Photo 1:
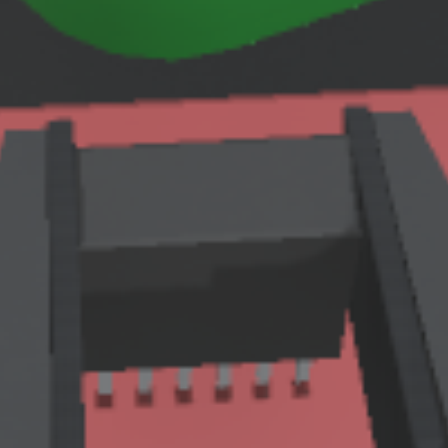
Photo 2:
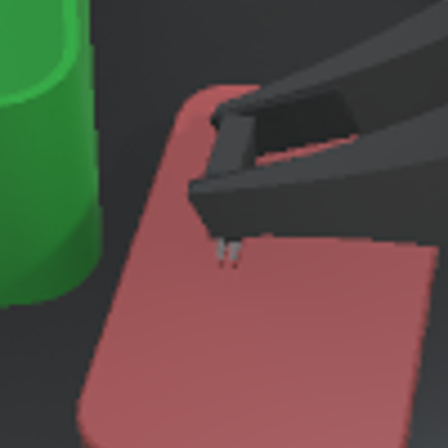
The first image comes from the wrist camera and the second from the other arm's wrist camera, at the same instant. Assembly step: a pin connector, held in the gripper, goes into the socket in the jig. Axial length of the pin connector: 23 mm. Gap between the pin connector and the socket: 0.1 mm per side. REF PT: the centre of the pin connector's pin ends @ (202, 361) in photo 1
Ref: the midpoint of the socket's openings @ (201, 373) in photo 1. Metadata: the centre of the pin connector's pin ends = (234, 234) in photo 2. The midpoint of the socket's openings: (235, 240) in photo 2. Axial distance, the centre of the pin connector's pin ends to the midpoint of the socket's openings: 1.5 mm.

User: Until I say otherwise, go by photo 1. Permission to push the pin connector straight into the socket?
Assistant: Yes. It's lined up and straight, so push it straight in.
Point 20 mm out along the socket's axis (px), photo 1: (214, 229)
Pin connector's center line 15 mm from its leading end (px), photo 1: (211, 254)
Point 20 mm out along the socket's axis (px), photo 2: (231, 163)
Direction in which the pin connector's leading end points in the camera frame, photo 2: [-0.04, 0.74, 0.67]
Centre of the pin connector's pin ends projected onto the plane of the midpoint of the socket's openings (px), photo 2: (234, 240)
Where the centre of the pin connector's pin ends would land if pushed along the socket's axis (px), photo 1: (201, 371)
